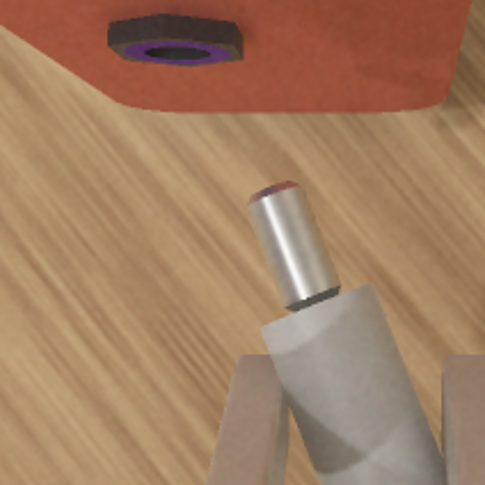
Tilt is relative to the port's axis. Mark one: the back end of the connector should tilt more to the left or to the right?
left

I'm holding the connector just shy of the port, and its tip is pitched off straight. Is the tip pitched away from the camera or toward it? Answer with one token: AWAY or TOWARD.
AWAY

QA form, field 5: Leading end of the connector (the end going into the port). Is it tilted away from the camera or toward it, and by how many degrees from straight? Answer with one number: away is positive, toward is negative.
4°

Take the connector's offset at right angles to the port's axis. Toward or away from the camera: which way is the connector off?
Toward the camera

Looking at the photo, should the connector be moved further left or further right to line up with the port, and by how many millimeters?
Further left, 8.6 mm

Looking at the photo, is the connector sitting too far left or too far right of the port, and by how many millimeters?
Too far right, 8.6 mm
